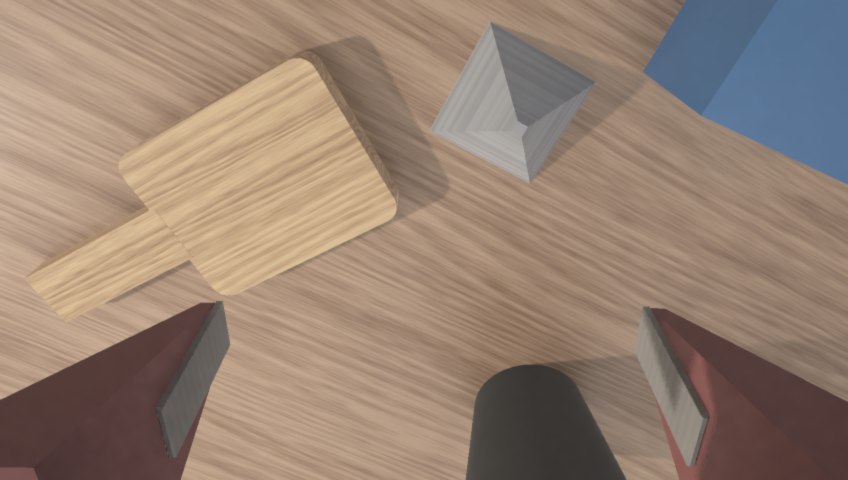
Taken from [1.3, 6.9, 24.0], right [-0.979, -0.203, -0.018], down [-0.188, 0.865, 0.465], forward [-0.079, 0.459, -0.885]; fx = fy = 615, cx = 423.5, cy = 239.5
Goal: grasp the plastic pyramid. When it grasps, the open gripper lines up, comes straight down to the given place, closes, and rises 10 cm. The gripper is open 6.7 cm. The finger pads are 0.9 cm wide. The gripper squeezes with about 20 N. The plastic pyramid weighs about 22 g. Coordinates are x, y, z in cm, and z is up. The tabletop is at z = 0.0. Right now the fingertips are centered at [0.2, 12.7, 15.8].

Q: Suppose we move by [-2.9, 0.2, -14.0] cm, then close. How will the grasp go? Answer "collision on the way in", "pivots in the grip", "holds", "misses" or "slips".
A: slips

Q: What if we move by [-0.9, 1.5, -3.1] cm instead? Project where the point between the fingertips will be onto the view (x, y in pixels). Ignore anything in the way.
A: [456, 304]

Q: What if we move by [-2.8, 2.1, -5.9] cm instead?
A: [518, 275]

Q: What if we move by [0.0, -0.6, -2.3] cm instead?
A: [439, 232]
